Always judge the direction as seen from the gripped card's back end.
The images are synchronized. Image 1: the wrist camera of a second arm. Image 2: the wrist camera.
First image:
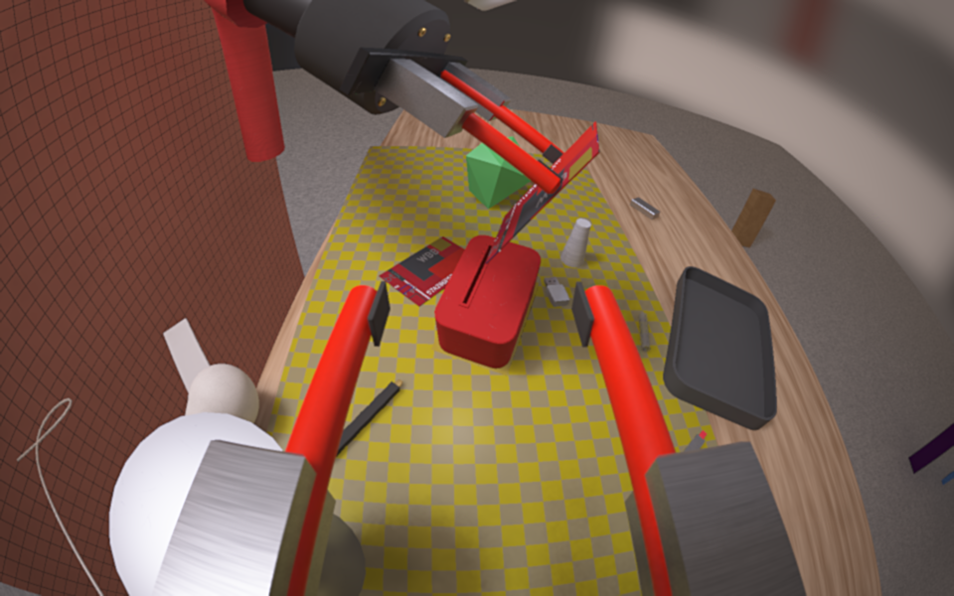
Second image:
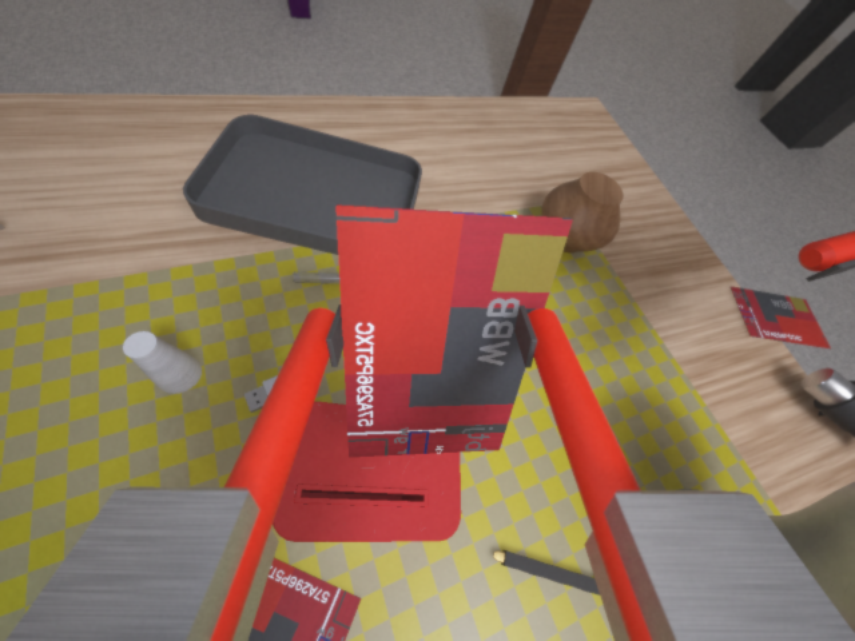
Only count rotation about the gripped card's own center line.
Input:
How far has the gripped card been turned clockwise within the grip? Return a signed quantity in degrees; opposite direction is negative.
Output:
-7

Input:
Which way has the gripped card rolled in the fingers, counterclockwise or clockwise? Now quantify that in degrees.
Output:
7° counterclockwise
